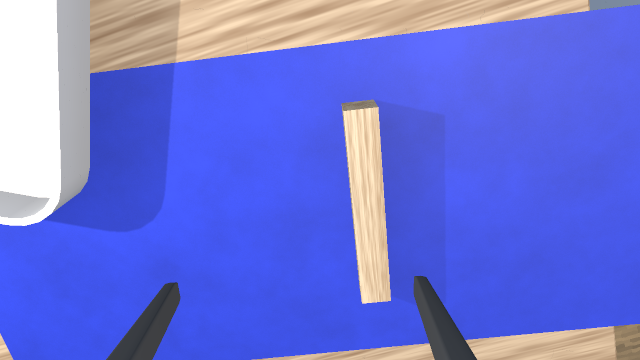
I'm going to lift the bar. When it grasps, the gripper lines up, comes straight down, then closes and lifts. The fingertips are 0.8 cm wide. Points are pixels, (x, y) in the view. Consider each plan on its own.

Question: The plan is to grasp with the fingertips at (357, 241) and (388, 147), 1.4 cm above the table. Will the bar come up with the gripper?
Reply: No

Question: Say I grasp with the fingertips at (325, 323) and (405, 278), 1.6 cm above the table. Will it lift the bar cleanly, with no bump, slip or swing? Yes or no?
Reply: No

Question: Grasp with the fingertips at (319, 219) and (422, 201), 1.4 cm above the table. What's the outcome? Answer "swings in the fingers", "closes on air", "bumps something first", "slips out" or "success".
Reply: success

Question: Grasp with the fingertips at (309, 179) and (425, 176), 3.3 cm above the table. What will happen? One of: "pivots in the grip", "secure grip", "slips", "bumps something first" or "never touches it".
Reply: never touches it

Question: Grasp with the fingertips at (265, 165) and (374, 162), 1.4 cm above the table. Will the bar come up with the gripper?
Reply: No.

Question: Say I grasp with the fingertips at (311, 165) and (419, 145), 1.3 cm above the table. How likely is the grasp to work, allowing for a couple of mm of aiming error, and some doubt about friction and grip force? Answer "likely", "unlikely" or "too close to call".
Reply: likely

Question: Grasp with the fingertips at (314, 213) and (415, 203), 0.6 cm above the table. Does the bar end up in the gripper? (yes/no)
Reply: yes

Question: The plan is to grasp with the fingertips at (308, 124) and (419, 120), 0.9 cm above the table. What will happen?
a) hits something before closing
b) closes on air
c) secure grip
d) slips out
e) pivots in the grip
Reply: c

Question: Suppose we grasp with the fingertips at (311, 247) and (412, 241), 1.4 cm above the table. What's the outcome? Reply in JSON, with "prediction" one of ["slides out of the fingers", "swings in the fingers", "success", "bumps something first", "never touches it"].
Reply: {"prediction": "success"}

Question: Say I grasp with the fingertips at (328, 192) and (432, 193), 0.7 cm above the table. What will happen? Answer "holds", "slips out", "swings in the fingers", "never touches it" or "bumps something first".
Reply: holds
